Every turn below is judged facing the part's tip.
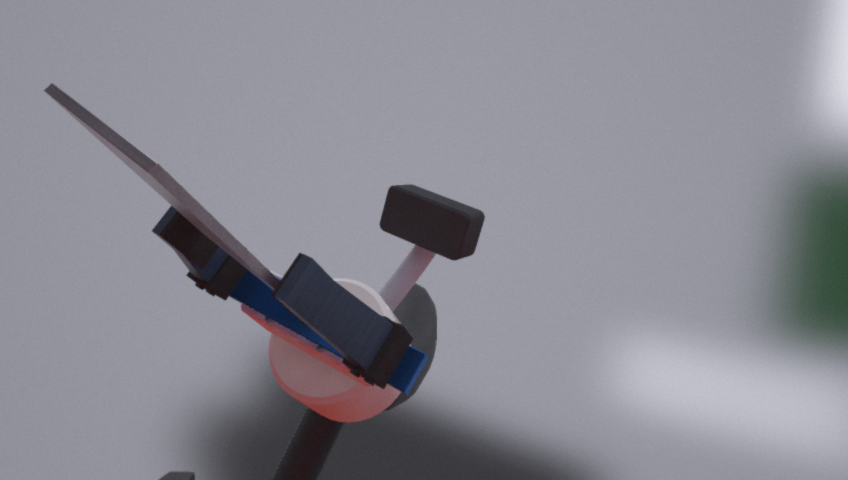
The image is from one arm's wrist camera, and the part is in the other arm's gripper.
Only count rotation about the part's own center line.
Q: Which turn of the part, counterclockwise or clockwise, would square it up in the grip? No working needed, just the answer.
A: Counterclockwise

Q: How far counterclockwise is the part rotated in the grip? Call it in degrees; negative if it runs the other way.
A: -9
